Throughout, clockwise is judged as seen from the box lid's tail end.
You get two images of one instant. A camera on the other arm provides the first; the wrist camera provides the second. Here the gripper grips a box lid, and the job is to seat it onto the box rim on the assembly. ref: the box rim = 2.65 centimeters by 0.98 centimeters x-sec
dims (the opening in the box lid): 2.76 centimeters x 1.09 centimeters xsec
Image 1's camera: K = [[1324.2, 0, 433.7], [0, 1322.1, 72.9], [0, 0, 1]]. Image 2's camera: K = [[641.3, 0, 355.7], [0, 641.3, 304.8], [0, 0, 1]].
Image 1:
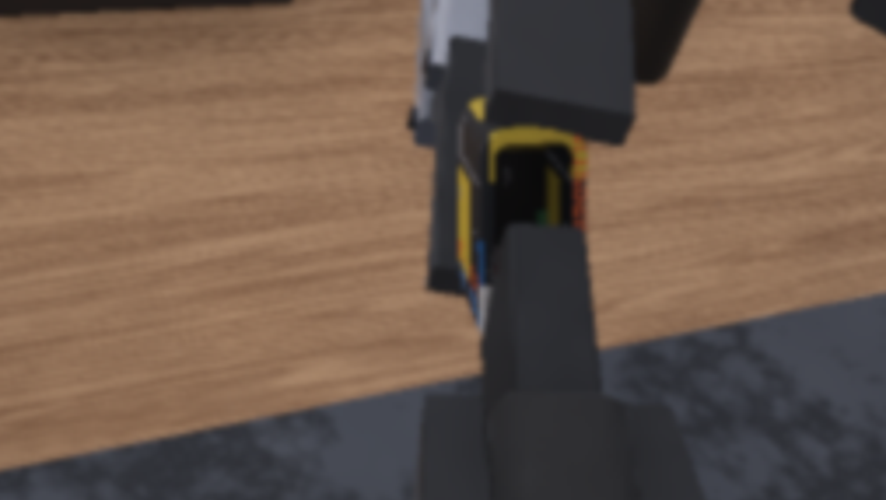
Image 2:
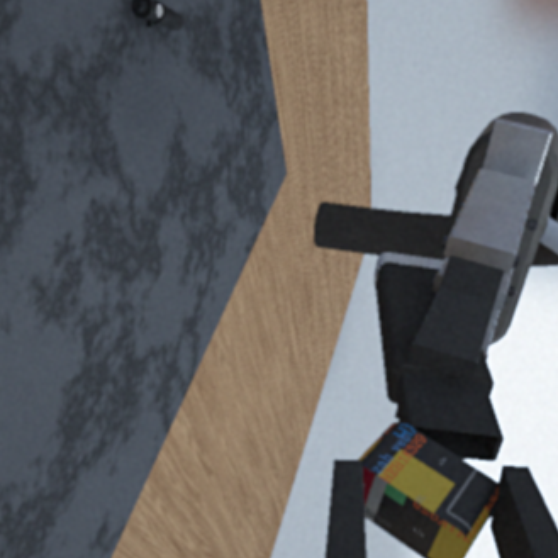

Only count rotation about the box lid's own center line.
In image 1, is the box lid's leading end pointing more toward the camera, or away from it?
Toward

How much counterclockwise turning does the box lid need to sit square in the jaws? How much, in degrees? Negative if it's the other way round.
10
